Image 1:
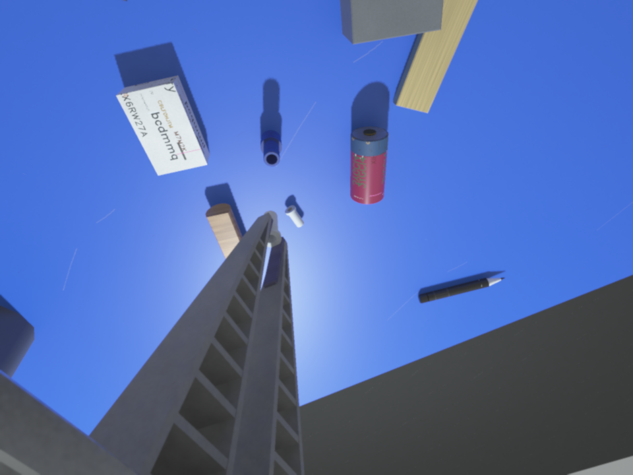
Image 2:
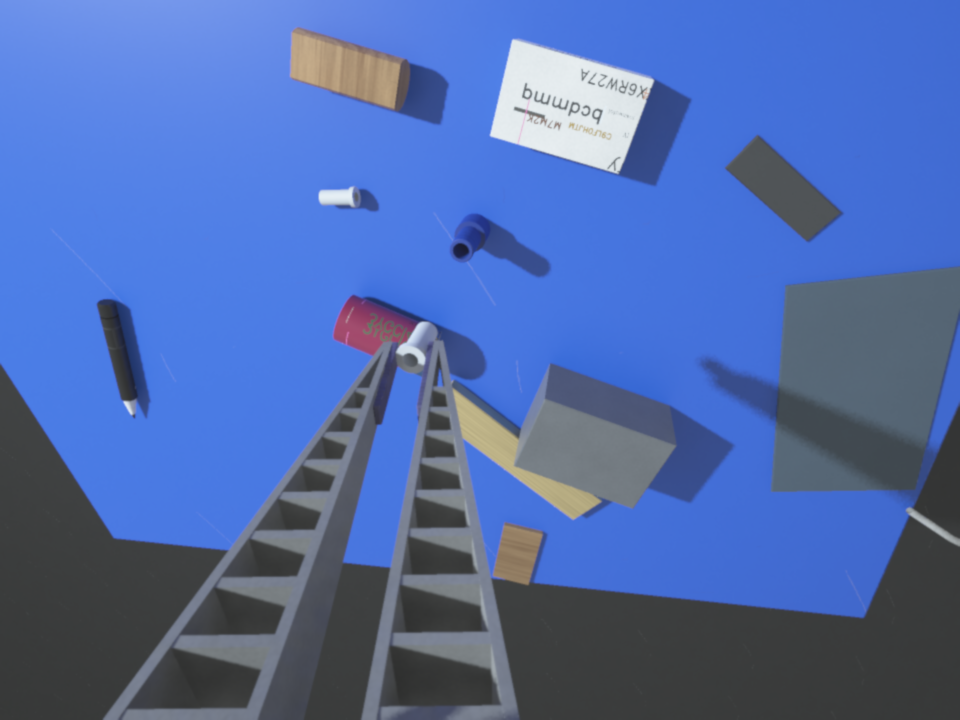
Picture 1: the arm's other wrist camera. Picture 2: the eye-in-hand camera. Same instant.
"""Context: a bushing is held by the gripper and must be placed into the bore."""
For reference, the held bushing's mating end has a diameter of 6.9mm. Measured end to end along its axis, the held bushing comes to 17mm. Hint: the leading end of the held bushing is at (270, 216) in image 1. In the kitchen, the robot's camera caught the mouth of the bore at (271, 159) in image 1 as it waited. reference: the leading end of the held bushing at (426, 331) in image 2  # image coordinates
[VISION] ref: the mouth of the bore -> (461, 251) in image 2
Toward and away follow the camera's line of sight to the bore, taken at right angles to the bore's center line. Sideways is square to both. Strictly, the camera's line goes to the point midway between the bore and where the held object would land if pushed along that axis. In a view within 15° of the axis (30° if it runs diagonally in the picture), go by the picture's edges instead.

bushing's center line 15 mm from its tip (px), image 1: (270, 235)
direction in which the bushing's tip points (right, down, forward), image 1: [-0.12, -0.62, 0.78]
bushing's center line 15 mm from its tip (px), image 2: (412, 355)
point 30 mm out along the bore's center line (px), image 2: (443, 278)
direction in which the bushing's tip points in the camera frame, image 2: [0.19, -0.52, 0.83]
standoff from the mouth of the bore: 70.6 mm
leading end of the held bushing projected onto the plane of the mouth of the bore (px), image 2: (471, 252)
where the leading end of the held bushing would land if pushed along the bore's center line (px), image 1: (268, 152)
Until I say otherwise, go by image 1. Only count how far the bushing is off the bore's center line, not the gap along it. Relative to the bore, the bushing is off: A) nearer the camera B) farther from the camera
A
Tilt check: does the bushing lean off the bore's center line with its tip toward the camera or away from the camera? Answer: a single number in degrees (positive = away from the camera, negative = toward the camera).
0
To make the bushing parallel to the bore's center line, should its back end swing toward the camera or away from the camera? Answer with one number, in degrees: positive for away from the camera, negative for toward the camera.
0
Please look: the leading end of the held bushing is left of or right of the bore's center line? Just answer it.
left
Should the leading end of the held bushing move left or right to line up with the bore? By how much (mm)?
right, 1.8 mm
